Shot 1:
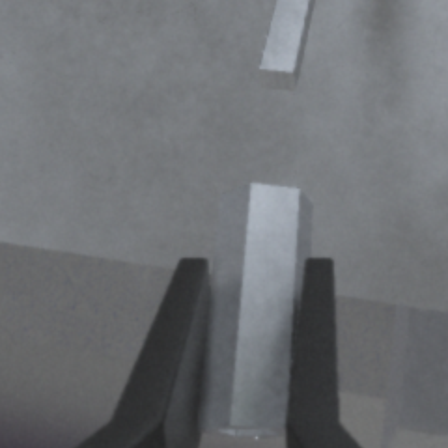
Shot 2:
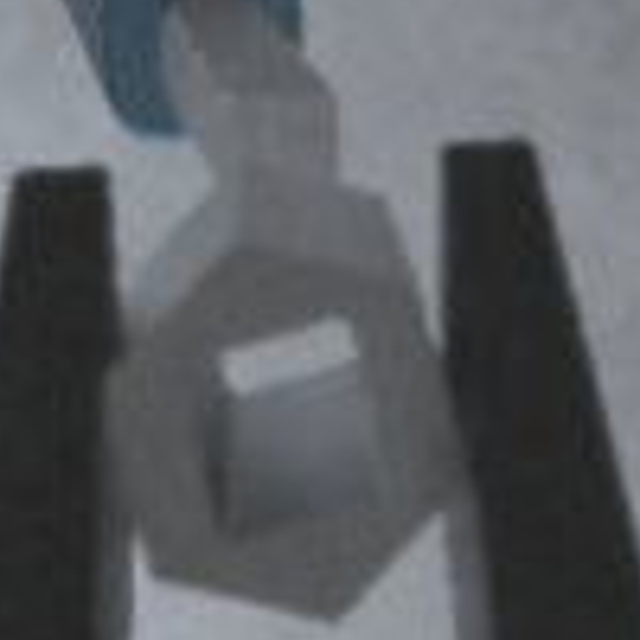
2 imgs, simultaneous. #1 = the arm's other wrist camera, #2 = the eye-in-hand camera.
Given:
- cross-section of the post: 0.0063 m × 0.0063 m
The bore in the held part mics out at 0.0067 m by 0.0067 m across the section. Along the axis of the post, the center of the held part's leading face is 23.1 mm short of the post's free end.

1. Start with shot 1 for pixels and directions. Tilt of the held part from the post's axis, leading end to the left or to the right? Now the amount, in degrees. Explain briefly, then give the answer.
Leading end at (267, 197)
30 mm back along its center line: (251, 414)
If it were straight, that would be at (221, 408)
The difference has a component of 30.7 px to the right
At about 7.44 px/mm, that's 30.7 / 7.44 = 4.1 mm
Its back end leans asin(4.1 / 30) = 8° that way, so its leading end points to the left
Answer: Left, 8 deg

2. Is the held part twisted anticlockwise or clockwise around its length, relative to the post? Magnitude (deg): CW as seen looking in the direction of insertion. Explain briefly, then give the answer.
Across its leading end, its midline runs from (229, 200) to (306, 194)
Matched to the post, that would run from (226, 197) to (308, 197)
So it's rolled about 13° anticlockwise
Answer: Anticlockwise, 13 deg

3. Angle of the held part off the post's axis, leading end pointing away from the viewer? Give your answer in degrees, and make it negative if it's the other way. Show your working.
If it were straight, the held part would be seen about 66° from end-on
It's seen about 71° from end-on
Its back end leans 71 - 66 = 5° away from the viewer, so its leading end points toward the viewer
Answer: -5

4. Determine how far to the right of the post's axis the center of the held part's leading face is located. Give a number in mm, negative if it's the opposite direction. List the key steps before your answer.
Leading end at (267, 197), post at (277, 80)
Gap along the axis ≈ 23.1 mm
Pushed straight on, it lands at (294, 73)
Its miss has a component of 15.5 px to the right
Scale that way ≈ 5.73 px/mm
Offset = 15.5 / 5.73 = 2.7 mm
Answer: 2.7

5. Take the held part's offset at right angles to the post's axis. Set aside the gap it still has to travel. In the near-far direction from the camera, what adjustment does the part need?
Move it farther from the camera.

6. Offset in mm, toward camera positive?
3.6 mm
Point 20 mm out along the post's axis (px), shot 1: (252, 185)
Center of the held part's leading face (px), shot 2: (280, 306)
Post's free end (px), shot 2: (283, 151)
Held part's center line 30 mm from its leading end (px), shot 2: (284, 420)
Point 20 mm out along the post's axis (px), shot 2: (336, 225)
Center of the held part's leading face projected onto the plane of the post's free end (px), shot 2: (226, 209)

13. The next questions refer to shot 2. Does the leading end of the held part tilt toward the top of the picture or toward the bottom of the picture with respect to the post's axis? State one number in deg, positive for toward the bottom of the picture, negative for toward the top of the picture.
5
